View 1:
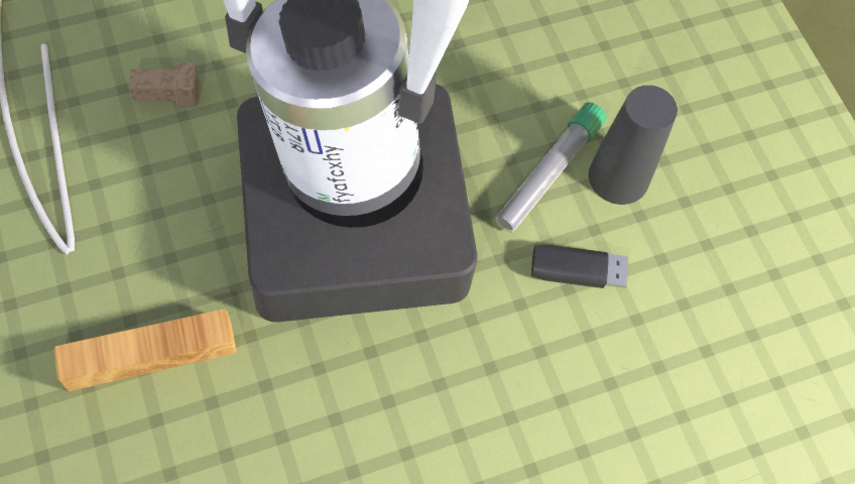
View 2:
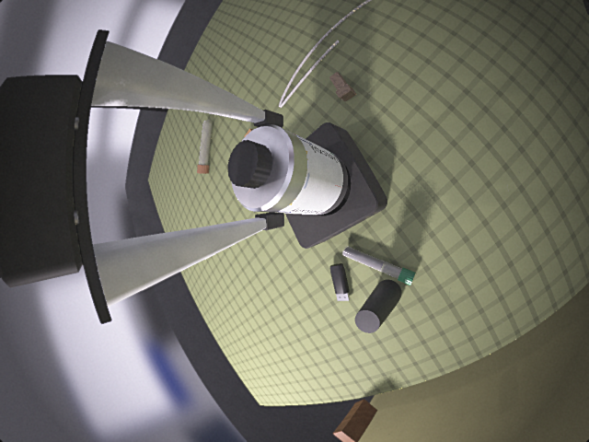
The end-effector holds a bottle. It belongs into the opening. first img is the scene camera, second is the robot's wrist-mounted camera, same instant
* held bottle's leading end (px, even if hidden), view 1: (351, 159)
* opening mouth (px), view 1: (354, 165)
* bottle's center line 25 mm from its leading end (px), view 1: (344, 123)
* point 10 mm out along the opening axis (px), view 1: (354, 153)
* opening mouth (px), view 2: (321, 183)
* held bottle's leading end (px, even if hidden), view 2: (319, 182)
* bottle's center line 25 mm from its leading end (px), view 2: (303, 178)
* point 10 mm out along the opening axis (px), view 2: (315, 183)
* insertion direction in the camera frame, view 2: [0.62, -0.13, 0.77]
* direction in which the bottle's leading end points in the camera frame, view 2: [0.61, 0.00, 0.79]
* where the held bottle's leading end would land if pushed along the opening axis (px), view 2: (321, 182)
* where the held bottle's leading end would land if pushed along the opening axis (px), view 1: (352, 163)
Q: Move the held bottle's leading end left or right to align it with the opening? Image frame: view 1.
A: right
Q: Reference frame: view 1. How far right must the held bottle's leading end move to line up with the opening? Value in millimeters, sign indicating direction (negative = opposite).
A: 0.8
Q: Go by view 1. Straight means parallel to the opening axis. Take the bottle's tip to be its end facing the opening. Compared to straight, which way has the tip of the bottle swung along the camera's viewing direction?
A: Toward the camera
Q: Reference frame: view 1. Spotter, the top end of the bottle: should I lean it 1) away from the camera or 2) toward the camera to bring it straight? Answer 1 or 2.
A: 2
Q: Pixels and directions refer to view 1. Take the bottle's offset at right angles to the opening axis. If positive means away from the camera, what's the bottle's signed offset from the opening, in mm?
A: +0.9 mm
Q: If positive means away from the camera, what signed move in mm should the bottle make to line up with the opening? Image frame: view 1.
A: -0.9 mm
